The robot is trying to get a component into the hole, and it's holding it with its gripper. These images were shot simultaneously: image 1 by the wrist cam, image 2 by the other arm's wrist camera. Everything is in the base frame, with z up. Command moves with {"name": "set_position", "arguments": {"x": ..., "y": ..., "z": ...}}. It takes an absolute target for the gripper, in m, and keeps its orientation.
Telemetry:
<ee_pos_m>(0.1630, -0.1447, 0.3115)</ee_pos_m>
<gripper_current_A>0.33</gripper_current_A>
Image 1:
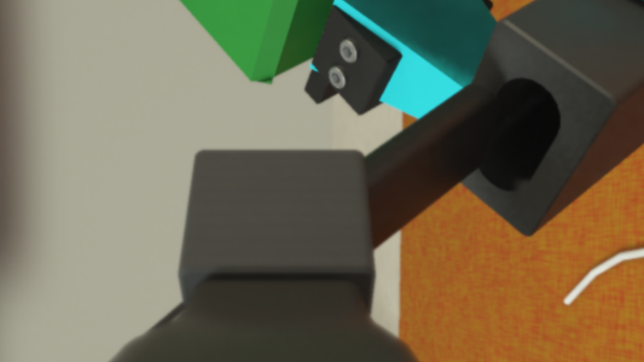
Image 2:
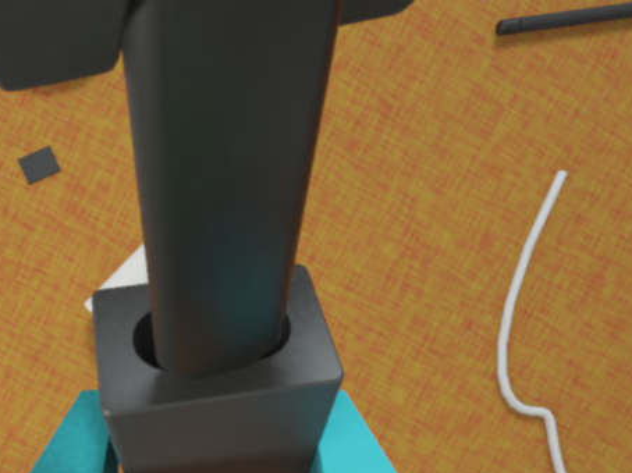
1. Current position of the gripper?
(0.1630, -0.1447, 0.3115)
